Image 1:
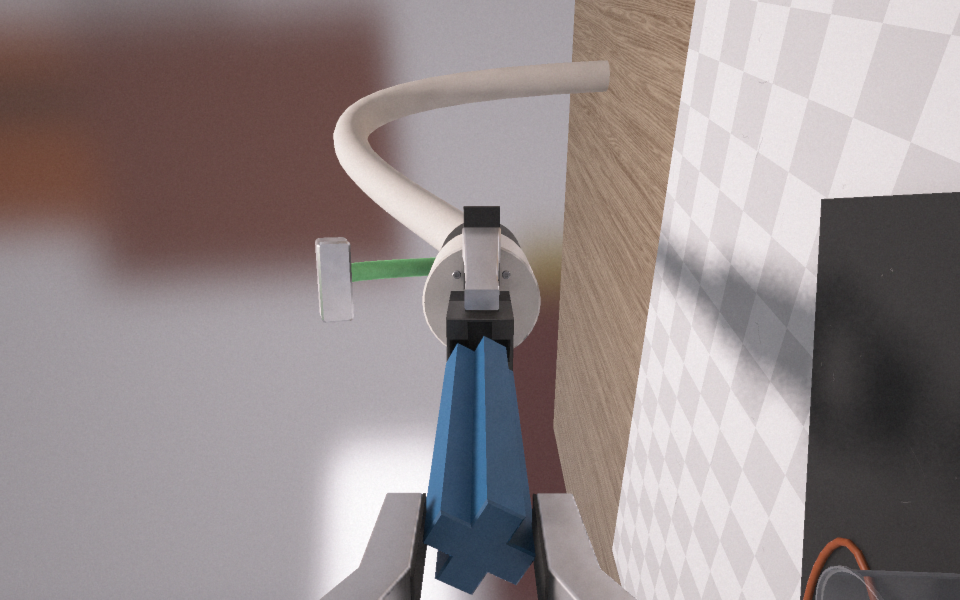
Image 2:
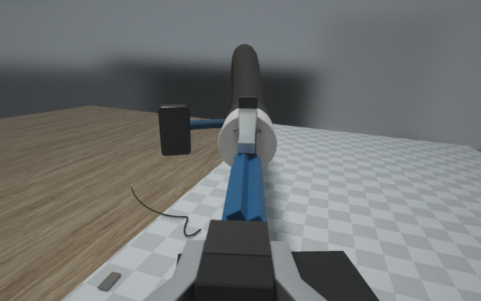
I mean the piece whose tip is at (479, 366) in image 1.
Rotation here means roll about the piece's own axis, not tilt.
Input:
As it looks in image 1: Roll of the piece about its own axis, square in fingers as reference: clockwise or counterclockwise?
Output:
Clockwise

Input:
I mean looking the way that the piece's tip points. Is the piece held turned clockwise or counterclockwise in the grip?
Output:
Clockwise

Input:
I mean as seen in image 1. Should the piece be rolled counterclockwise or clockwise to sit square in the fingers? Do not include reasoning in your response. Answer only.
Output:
Counterclockwise

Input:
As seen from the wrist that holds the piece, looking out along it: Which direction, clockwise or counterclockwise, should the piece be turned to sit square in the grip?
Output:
Counterclockwise
